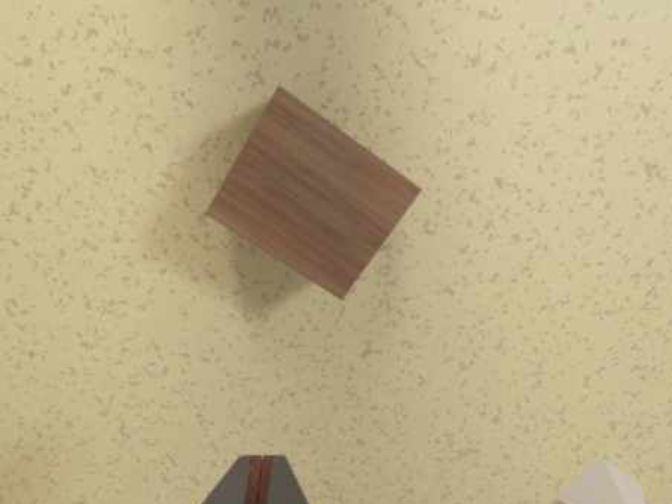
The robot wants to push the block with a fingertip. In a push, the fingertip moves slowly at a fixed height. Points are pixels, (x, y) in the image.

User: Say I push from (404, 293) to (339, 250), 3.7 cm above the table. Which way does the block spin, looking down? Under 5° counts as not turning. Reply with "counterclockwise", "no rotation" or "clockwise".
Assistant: clockwise
